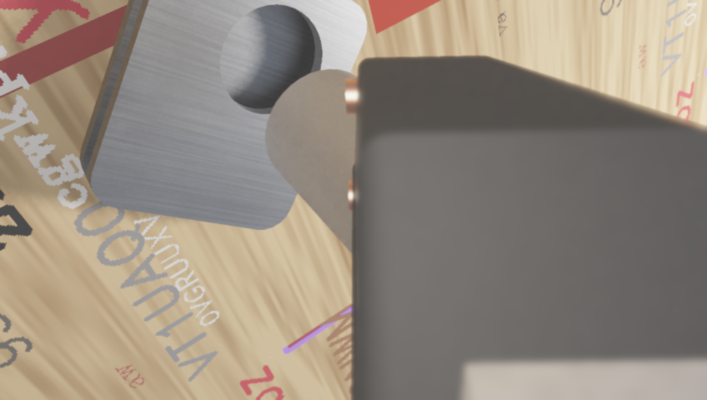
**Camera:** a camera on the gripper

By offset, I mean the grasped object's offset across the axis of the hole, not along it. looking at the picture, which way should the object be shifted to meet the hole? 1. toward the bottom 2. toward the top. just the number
2
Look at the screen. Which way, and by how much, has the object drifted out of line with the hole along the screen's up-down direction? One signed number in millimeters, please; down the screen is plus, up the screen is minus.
+5 mm
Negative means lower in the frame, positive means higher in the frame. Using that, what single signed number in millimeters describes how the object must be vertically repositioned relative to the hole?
+5 mm
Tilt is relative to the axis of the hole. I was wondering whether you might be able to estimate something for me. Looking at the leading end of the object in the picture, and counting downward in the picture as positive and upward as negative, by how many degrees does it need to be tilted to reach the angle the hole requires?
+2.7°
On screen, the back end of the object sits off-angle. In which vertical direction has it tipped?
Down
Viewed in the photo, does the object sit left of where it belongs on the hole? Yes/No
Yes
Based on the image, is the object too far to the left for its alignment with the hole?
Yes
